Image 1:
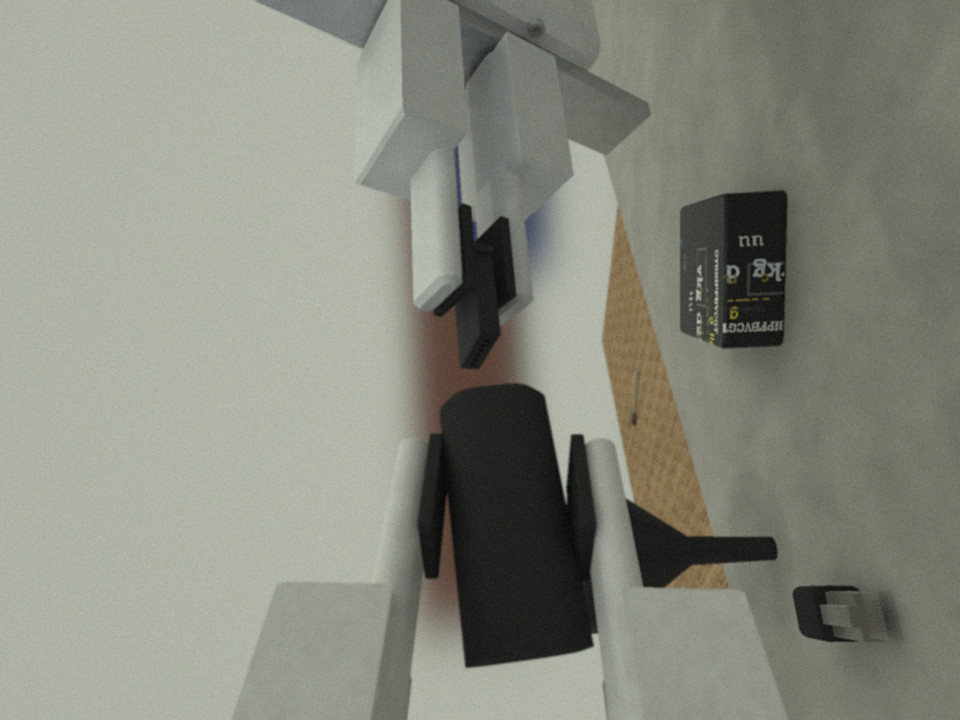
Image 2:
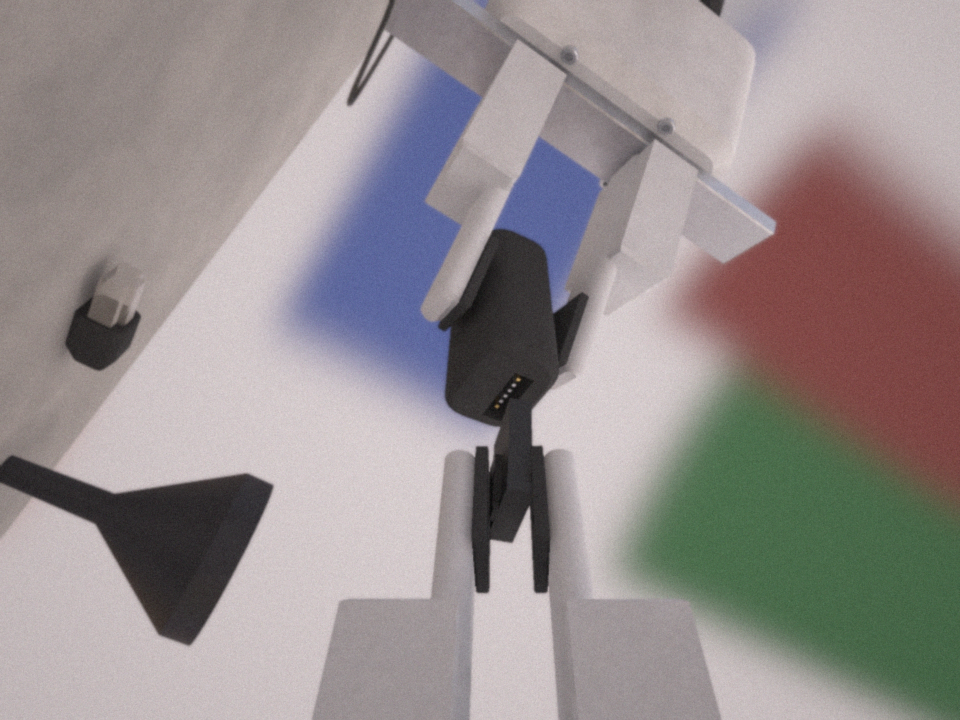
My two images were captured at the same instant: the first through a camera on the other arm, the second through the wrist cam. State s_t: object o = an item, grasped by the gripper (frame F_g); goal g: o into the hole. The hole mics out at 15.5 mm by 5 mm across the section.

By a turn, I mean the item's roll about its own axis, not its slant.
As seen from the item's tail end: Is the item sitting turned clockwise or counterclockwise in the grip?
Clockwise
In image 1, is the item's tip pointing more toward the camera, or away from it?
Toward
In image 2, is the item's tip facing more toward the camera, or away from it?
Away
